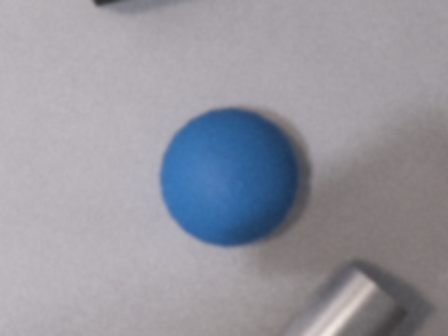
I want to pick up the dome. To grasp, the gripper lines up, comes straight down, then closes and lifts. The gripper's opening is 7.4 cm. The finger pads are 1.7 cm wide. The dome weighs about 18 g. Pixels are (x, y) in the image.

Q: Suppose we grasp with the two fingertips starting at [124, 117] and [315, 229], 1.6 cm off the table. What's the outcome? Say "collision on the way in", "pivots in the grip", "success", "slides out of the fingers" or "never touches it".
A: slides out of the fingers
